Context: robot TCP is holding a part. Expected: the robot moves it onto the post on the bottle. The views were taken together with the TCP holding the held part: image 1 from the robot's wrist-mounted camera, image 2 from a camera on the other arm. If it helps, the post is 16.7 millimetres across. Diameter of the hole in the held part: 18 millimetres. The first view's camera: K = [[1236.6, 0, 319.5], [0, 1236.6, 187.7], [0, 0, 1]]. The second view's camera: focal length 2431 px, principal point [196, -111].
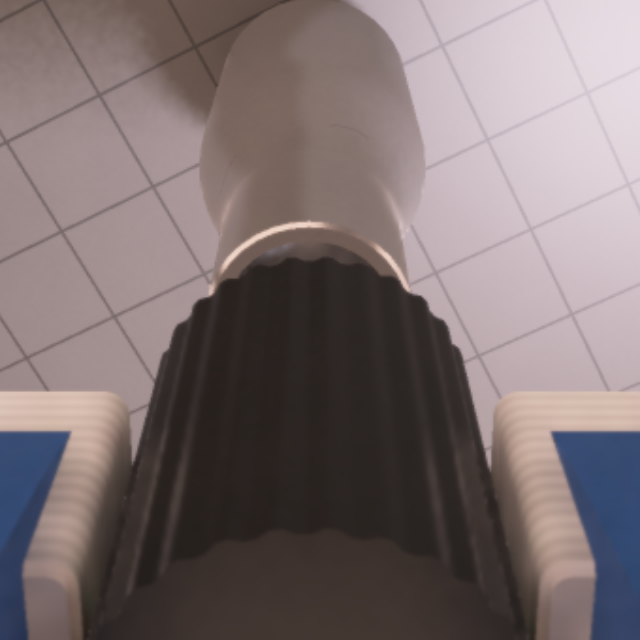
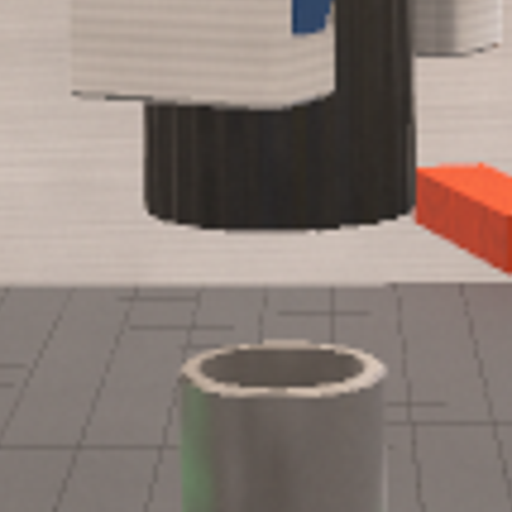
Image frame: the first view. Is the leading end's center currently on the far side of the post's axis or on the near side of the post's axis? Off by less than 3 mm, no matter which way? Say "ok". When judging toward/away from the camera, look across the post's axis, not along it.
ok
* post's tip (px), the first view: [309, 320]
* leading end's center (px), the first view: [312, 401]
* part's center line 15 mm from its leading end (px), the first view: [310, 528]
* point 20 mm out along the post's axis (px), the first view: [307, 454]
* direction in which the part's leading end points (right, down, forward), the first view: [0.00, -0.33, 0.94]
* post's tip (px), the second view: [281, 366]
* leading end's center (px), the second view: [280, 205]
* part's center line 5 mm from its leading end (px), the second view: [279, 144]
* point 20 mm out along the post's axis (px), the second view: [277, 120]
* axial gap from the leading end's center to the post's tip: 13 mm
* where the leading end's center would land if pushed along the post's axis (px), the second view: [283, 365]
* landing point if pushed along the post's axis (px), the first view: [313, 320]
